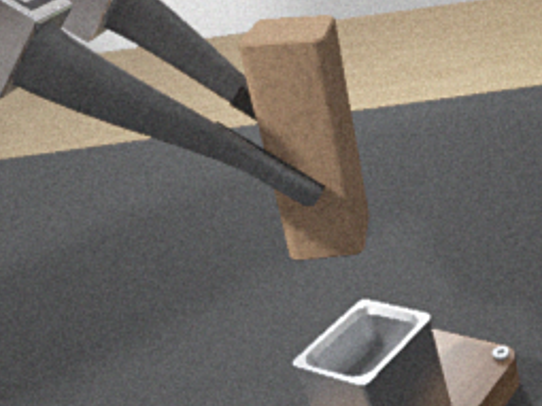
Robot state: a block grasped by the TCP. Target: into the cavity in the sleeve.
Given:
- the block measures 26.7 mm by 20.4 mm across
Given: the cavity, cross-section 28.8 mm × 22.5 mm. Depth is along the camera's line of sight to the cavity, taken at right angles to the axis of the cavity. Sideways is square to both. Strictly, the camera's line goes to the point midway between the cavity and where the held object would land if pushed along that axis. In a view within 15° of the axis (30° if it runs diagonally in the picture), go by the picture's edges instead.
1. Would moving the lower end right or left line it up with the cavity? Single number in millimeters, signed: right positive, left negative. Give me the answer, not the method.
-1
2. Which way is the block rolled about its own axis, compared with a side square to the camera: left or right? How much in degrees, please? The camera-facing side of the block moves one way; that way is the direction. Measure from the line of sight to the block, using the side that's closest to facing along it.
11° left
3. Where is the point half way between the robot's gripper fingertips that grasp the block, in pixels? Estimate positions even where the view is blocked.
[325, 174]
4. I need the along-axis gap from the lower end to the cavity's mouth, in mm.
37
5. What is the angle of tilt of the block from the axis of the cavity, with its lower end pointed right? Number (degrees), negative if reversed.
-5
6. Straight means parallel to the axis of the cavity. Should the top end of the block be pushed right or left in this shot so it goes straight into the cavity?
Left.
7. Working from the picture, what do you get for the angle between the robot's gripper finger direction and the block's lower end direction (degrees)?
49
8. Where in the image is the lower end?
[332, 235]
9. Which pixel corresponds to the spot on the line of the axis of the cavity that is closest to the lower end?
[331, 240]
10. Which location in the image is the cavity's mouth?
[363, 338]
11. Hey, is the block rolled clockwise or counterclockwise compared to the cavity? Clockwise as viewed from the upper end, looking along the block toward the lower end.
Counterclockwise
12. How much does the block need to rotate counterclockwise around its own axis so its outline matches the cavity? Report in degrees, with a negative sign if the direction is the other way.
-35
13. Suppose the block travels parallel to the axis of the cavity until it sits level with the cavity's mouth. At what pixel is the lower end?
[363, 333]
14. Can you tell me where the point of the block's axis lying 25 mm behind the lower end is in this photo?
[315, 155]
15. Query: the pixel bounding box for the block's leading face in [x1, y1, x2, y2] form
[291, 212, 368, 261]
